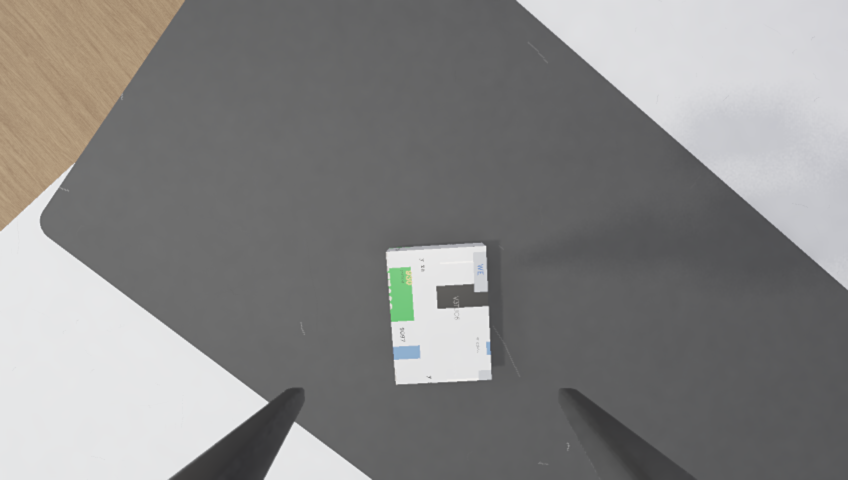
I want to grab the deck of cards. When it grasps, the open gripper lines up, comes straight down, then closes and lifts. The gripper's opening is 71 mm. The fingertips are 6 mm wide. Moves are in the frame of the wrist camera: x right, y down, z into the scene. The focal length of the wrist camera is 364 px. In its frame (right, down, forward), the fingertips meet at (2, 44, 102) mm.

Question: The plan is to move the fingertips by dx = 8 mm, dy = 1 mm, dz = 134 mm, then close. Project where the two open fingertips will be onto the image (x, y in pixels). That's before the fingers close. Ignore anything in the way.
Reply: (384, 309) and (494, 308)

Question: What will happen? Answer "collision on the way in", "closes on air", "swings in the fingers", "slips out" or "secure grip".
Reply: secure grip

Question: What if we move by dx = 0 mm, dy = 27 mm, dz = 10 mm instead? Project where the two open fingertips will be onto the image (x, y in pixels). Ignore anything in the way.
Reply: (314, 469) and (546, 470)

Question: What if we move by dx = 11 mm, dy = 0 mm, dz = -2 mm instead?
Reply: (340, 397) and (598, 398)

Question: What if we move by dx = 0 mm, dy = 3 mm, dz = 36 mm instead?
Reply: (335, 364) and (523, 364)

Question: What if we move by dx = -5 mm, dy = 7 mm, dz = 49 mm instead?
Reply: (332, 363) and (503, 363)

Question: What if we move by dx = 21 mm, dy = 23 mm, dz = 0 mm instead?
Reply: (379, 475) and (633, 477)

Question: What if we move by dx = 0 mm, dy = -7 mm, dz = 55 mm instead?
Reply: (346, 324) and (510, 324)

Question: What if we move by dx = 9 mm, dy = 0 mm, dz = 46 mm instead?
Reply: (363, 347) and (539, 347)
